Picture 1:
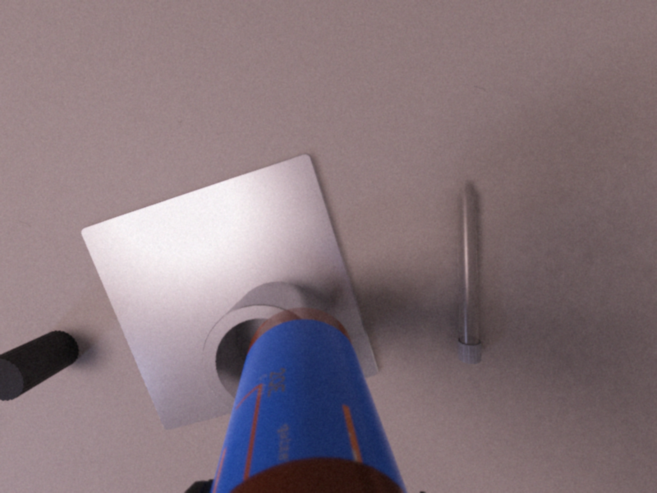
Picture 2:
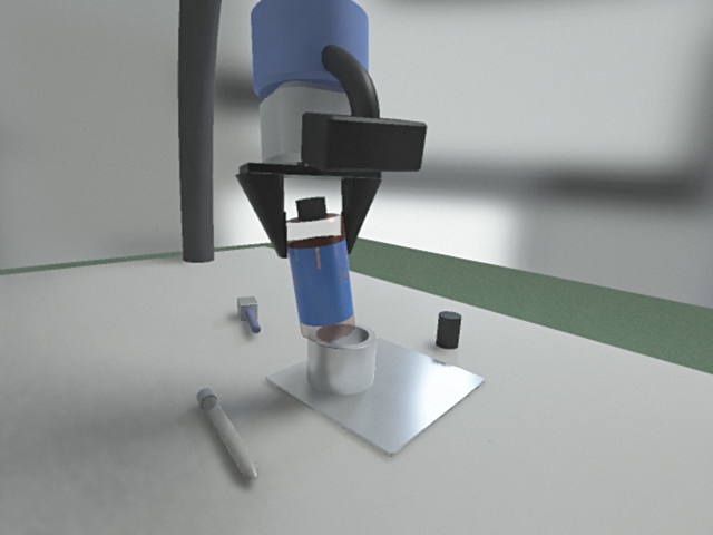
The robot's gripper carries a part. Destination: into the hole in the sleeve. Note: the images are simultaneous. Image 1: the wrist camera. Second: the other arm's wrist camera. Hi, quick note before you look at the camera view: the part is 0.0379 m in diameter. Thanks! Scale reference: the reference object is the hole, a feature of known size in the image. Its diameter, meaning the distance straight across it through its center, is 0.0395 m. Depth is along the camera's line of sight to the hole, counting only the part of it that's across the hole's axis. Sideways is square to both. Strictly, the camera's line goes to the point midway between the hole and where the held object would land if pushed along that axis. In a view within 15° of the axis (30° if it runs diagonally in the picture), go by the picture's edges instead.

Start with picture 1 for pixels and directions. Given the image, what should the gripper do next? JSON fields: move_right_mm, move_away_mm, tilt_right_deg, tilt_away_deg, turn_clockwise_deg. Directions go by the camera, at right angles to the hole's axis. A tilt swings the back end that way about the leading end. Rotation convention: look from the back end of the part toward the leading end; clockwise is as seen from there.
{"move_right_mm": -12.1, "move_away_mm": 15.3, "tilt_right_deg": -10, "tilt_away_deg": 0, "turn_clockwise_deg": 0}
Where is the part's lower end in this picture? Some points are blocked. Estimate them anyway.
(301, 353)
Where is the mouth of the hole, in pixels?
(263, 364)
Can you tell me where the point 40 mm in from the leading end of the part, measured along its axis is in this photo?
(305, 441)
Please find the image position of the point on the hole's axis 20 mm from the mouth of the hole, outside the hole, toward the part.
(248, 395)
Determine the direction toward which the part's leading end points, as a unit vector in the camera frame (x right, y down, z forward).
[-0.11, -0.20, 0.97]
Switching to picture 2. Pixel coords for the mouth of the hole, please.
(342, 333)
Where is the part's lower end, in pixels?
(328, 330)
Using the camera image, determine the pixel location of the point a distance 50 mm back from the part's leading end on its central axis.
(319, 261)
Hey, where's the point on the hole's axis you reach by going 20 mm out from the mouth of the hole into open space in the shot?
(343, 308)
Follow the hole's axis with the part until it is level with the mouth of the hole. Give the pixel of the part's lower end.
(328, 342)
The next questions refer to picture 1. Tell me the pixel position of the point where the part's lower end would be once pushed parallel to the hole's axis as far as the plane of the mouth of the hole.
(304, 342)
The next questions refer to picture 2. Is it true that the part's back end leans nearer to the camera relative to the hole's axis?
yes
